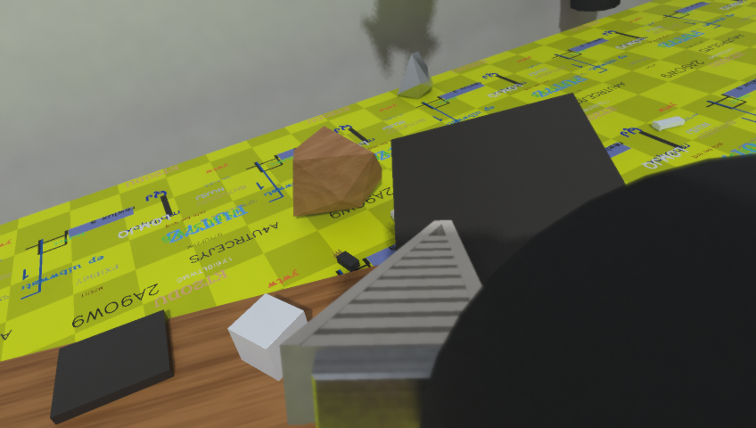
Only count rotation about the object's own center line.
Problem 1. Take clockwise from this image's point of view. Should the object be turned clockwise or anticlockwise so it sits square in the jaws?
clockwise
